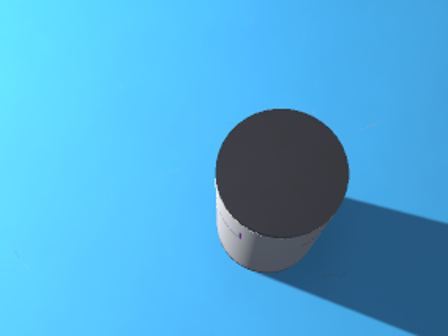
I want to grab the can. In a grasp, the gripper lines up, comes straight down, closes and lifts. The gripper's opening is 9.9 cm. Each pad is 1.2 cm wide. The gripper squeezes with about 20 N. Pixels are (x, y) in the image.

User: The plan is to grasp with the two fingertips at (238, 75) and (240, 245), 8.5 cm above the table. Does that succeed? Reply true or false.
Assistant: false
